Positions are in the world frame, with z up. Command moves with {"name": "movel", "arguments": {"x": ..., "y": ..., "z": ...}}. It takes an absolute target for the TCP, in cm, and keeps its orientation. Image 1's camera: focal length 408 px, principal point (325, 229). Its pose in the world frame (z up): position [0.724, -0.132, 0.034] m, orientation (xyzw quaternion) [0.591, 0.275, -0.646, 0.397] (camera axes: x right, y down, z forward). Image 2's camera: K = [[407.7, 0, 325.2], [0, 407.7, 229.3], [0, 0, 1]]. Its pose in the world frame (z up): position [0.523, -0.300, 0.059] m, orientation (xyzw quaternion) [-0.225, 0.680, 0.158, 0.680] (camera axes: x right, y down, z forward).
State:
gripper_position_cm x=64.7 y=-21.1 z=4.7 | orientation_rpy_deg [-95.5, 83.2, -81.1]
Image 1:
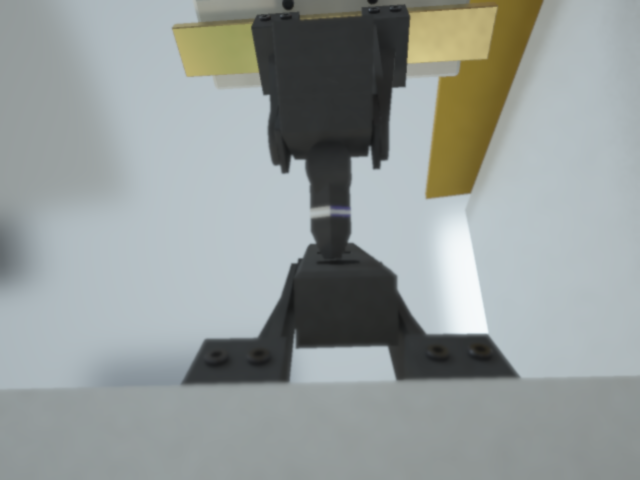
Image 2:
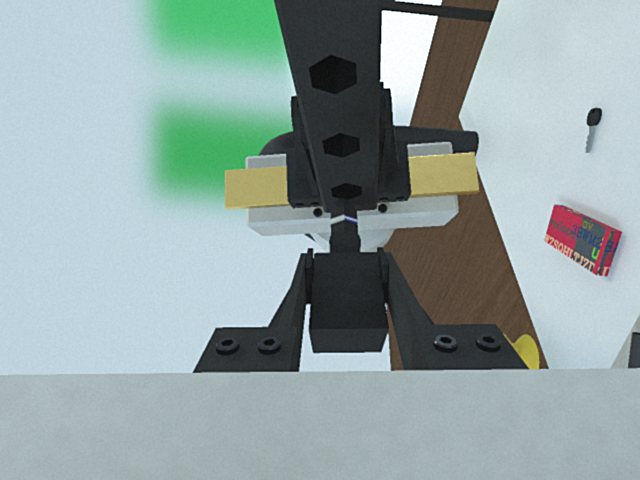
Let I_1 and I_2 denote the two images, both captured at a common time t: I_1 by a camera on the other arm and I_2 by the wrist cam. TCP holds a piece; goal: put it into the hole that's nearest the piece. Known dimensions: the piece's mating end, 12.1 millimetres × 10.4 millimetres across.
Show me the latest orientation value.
[-95.5, 83.2, -81.1]

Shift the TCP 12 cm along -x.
{"name": "movel", "arguments": {"x": 52.7, "y": -21.1, "z": 4.7}}
